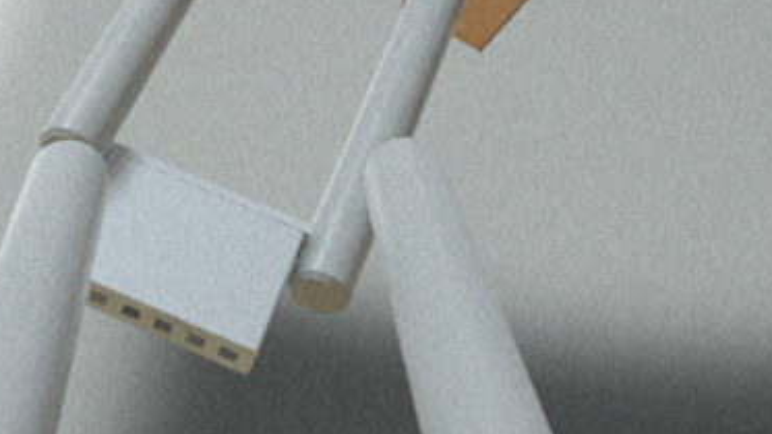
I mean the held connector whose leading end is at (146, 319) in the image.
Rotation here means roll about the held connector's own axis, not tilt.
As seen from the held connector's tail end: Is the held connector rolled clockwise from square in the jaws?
Yes
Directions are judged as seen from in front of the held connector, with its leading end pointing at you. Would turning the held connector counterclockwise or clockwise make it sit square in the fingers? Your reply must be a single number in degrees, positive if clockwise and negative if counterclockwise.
10
